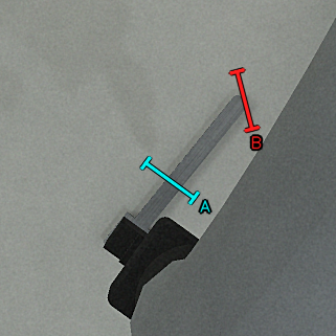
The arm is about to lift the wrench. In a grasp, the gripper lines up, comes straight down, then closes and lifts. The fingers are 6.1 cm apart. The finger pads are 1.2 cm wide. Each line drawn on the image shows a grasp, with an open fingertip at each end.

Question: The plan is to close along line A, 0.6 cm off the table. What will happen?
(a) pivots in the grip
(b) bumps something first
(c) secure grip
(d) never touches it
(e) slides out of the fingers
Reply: c
